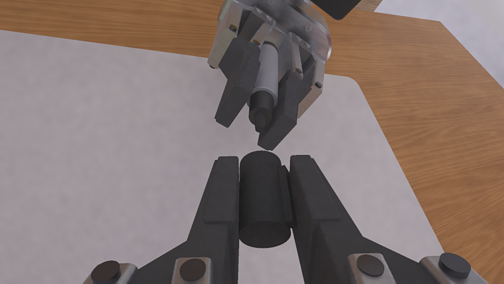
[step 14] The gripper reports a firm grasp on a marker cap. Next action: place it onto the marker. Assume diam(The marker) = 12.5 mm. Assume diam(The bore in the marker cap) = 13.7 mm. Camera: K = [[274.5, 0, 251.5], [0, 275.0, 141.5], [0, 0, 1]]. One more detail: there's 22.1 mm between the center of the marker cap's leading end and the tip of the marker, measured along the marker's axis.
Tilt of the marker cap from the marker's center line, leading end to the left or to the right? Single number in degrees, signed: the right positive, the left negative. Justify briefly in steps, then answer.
Leading end at [260, 165]
20 mm back along its center line: [263, 208]
If it were straight, that would be at [257, 208]
The difference has a component of 5.9 px to the right
At about 3.02 px/mm, that's 5.9 / 3.02 = 2.0 mm
Its rear end leans asin(2.0 / 20) = 6° that way, so its leading end points to the left
So: -6
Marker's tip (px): [259, 129]
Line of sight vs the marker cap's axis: 47°
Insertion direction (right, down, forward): [0.07, -0.65, 0.76]
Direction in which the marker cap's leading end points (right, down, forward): [-0.02, -0.67, 0.75]
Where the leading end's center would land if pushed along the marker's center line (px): [262, 129]
